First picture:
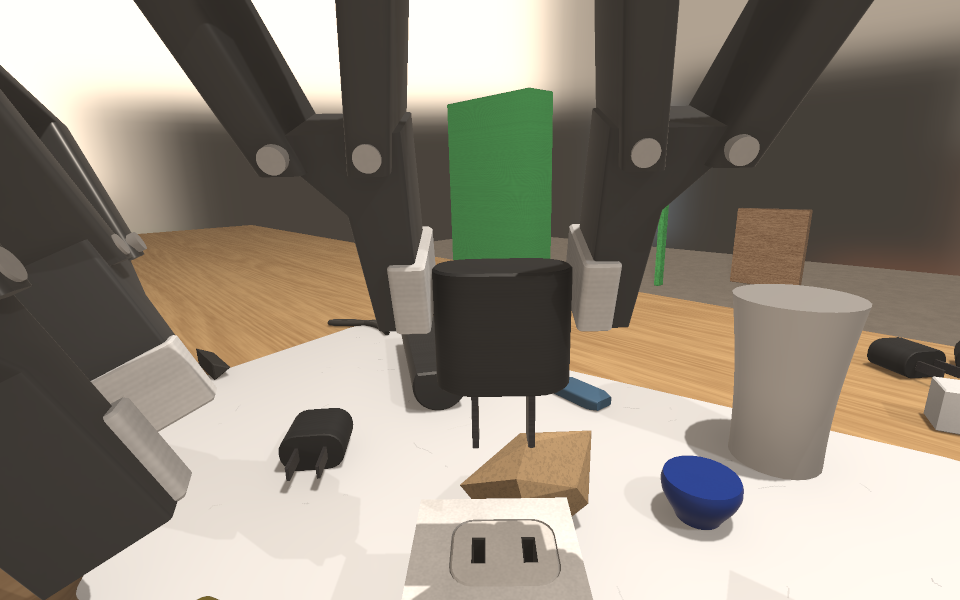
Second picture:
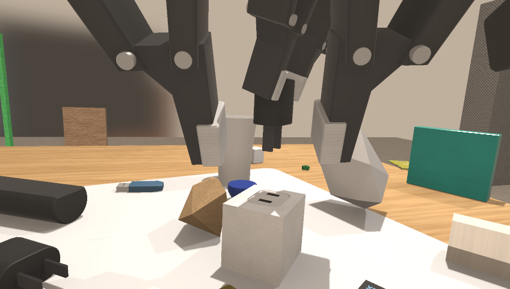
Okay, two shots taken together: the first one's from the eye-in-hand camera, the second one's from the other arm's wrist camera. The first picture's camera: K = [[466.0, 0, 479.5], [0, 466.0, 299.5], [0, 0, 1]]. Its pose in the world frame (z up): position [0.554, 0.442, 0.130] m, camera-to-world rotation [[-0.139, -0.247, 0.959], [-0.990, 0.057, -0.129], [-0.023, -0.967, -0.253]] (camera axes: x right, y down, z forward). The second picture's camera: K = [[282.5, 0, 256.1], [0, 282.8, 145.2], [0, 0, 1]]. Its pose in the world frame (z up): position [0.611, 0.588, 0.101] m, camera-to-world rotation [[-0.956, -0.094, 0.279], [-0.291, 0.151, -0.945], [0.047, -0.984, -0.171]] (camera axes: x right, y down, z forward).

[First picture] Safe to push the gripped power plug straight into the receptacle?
Yes. It's lined up and straight, so push it straight in.
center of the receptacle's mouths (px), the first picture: [503, 549]
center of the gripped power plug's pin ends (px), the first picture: [503, 441]
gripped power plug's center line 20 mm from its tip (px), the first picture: [502, 361]
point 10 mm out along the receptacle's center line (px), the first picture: [503, 515]
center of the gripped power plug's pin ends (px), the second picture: [271, 149]
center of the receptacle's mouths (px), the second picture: [269, 197]
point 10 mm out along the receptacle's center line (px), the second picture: [270, 182]
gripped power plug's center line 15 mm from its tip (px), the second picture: [273, 125]
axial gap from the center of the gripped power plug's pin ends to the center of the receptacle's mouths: 30 mm
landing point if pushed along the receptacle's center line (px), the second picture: [268, 197]
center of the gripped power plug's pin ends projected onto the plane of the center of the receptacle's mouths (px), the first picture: [504, 548]
